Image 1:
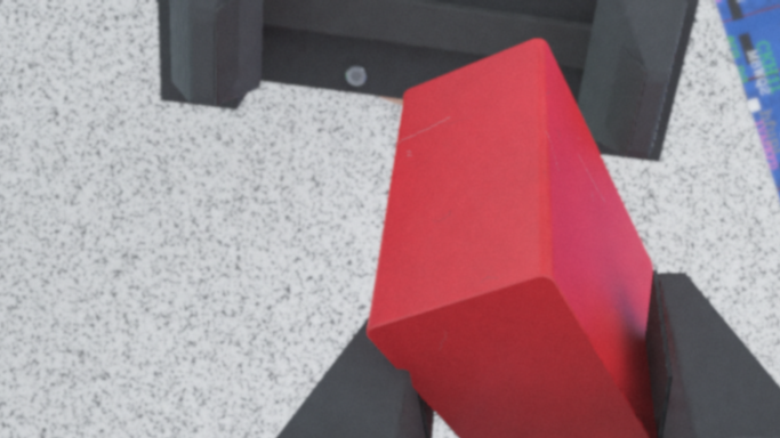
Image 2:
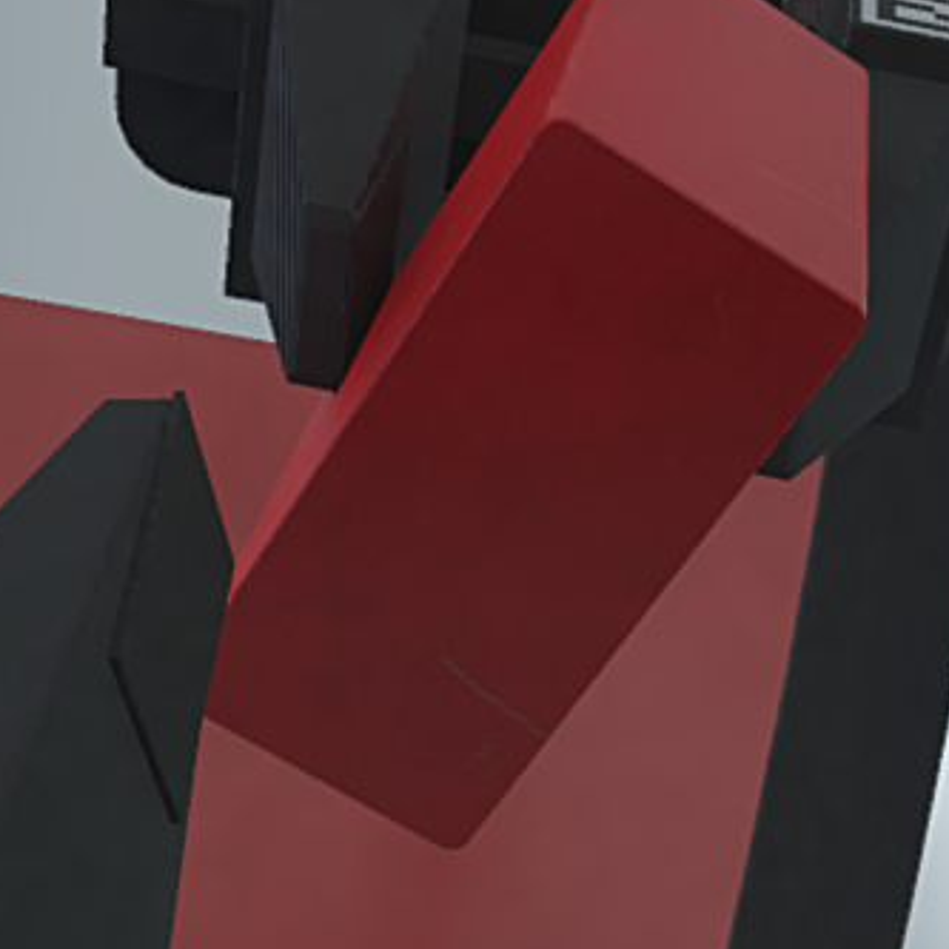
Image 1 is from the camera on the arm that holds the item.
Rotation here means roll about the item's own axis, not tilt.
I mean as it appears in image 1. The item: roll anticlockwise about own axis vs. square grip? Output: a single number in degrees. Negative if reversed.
23

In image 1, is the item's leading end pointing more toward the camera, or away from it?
away

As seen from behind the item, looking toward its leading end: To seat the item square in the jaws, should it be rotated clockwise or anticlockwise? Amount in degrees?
23° clockwise

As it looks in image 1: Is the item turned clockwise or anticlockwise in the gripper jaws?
anticlockwise

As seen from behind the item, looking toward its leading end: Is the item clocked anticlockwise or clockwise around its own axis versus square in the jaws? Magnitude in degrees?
23° anticlockwise
